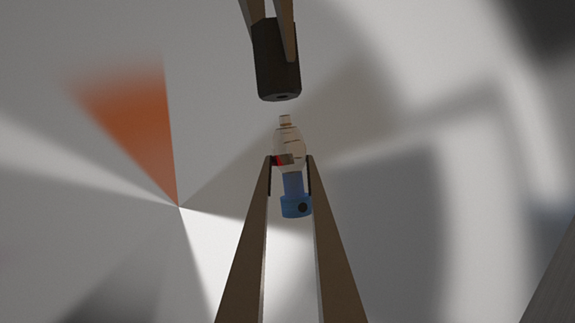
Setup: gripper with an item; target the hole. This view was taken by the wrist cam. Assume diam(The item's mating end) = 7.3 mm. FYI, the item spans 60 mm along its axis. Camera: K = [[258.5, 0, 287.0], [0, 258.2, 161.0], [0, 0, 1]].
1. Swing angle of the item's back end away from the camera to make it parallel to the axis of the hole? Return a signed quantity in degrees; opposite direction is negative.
-1

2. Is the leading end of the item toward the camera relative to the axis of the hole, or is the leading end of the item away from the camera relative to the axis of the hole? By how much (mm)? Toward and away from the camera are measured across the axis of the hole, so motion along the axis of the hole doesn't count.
Unclear from this view: probably between 9.0 mm toward and 3.0 mm away. A closer look or another angle would help.

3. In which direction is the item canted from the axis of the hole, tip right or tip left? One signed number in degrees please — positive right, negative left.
-1

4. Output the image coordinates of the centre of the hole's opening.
(282, 96)

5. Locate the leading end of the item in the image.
(284, 115)

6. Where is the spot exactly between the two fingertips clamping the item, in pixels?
(289, 157)

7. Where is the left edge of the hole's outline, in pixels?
(276, 97)

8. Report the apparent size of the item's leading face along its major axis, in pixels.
12

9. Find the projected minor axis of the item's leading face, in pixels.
1

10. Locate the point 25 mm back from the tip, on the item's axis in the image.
(289, 156)

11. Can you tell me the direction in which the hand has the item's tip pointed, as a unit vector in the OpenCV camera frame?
[-0.13, -0.99, -0.05]

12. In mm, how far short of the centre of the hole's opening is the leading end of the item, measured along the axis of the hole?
11.6 mm

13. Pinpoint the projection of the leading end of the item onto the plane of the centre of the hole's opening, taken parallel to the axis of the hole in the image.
(282, 96)

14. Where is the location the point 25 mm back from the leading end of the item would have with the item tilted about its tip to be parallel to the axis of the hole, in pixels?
(289, 156)
